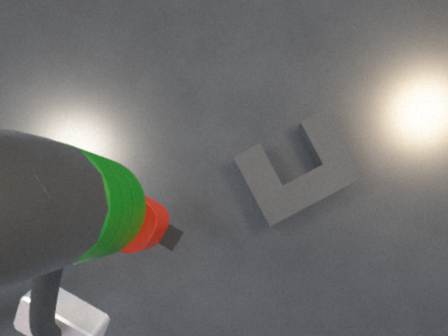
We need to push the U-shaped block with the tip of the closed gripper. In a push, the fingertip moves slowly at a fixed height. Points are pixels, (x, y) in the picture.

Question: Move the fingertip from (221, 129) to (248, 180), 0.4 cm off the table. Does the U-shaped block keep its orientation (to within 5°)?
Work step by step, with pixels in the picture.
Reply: In the picture, it goes mostly down.
The center of mass is at (300, 173).
The push's line passes left of the center of mass.
Pushing down, left of the center of mass, turns it counterclockwise.
Answer: No
